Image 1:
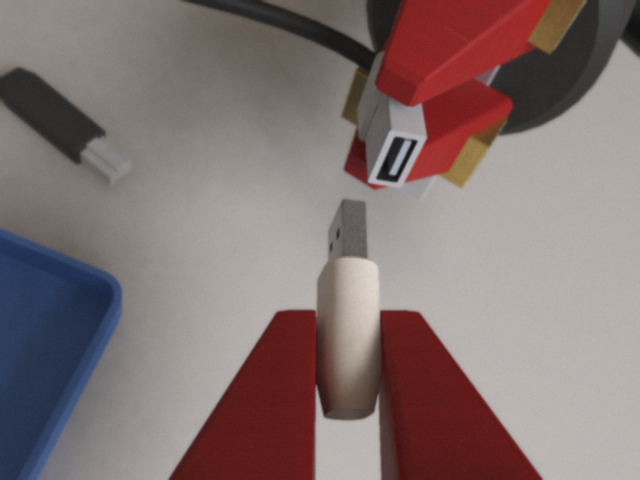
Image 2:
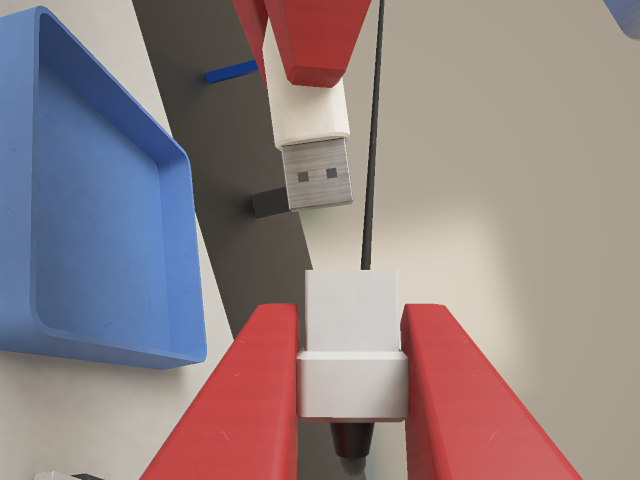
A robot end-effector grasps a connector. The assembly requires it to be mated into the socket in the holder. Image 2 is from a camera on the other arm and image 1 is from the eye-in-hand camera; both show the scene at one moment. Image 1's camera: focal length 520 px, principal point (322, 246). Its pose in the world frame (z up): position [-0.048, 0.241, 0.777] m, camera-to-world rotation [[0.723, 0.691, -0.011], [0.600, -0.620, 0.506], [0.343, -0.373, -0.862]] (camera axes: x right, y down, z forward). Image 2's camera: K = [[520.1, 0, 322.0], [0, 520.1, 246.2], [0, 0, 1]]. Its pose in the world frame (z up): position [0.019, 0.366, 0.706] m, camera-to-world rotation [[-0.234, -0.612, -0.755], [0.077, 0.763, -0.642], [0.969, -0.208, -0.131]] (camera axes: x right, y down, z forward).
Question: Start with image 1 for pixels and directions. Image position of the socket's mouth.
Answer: (396, 160)

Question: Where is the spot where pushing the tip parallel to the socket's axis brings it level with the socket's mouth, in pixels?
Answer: (344, 170)

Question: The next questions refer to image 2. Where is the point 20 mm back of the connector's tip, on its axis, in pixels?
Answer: (307, 102)

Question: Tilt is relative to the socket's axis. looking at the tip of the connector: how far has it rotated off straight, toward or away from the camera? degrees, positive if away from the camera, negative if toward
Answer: +2°

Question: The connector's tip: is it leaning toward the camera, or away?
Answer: away

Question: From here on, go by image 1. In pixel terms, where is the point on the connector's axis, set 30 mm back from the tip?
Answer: (347, 370)

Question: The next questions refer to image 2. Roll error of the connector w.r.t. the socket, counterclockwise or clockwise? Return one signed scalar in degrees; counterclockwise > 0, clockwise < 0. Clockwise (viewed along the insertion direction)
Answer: 0

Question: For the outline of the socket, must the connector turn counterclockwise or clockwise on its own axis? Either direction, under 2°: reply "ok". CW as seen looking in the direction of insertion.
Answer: ok

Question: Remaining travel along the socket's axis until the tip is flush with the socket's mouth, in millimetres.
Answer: 12.1 mm

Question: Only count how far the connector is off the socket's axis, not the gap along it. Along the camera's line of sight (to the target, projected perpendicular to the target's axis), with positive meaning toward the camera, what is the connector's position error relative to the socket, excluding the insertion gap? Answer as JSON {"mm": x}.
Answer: {"mm": -9.3}

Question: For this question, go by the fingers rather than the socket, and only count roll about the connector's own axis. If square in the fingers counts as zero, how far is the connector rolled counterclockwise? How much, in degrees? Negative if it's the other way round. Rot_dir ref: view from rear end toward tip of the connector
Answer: -13

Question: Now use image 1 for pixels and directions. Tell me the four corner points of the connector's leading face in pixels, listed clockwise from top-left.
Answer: (342, 197), (366, 200), (349, 232), (327, 229)

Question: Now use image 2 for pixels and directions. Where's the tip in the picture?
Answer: (321, 207)

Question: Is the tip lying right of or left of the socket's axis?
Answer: left

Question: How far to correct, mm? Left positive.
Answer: -5.2 mm

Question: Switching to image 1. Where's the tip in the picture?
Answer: (346, 216)

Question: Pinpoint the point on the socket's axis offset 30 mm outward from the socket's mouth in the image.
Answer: (409, 288)

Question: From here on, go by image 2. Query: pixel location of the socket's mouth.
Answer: (351, 270)

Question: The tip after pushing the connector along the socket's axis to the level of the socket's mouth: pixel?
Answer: (321, 271)

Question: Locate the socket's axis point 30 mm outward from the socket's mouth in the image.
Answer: (350, 95)

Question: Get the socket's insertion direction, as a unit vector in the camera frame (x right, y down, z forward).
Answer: [0.00, 1.00, -0.06]

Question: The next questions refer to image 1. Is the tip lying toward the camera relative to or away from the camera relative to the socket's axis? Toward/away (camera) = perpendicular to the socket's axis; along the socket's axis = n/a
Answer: away

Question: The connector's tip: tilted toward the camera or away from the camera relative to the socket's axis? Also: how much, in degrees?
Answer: toward, 8°

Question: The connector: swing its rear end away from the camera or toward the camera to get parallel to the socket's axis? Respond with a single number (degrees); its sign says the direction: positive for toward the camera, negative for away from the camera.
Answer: 8
